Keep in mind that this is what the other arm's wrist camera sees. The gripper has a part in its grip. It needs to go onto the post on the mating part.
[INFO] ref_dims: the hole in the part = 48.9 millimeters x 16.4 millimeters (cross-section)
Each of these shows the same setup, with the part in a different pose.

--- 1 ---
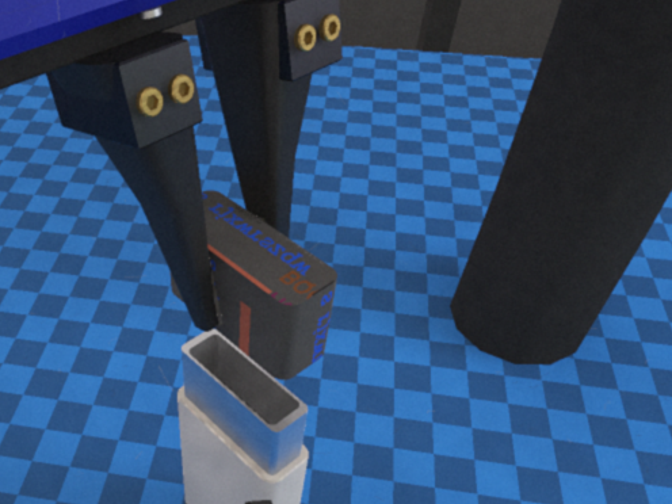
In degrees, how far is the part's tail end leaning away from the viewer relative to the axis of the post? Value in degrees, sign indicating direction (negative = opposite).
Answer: 0.0

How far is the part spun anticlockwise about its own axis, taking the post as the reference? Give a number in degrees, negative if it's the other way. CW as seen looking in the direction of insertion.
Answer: 0.0

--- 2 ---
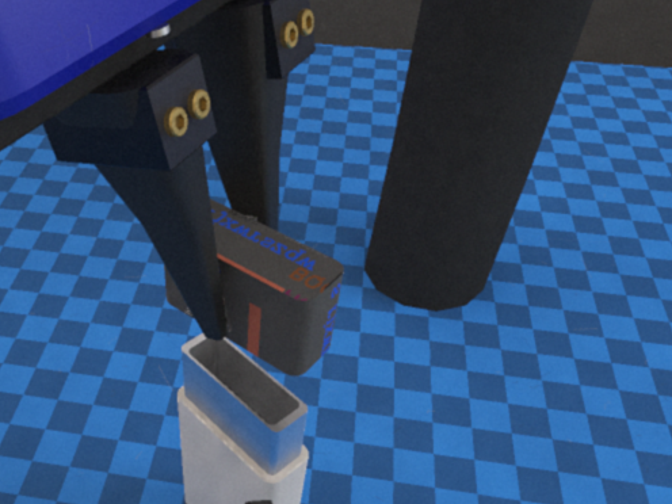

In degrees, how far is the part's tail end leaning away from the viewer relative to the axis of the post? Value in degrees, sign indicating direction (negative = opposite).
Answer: 0.7

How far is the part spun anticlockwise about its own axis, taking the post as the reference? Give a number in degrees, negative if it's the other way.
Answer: 9.2

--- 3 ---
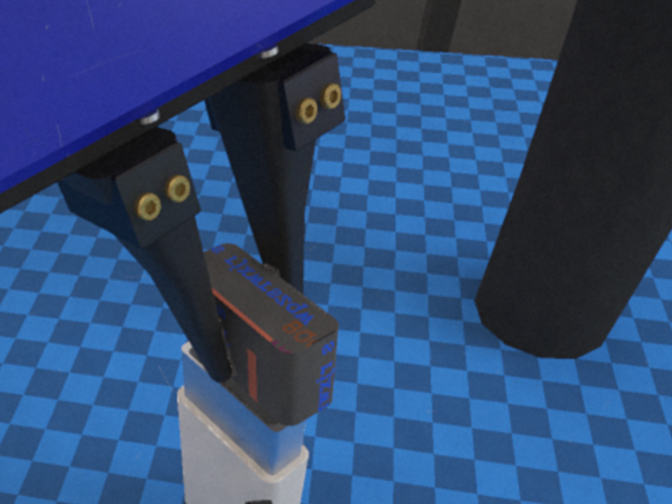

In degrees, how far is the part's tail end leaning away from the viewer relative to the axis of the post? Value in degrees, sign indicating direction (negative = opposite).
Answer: 4.2

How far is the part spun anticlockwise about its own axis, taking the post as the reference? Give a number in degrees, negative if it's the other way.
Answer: -5.7

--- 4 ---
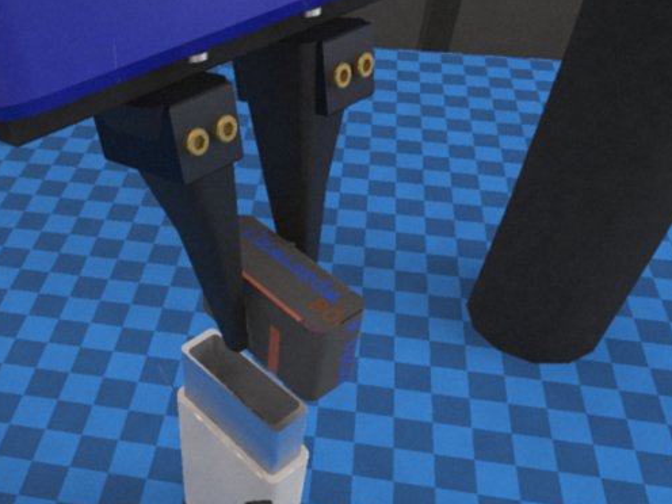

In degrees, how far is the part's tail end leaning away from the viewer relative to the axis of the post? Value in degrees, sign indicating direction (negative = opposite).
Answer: -0.7

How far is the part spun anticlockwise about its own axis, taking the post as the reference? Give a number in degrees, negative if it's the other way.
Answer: -2.6
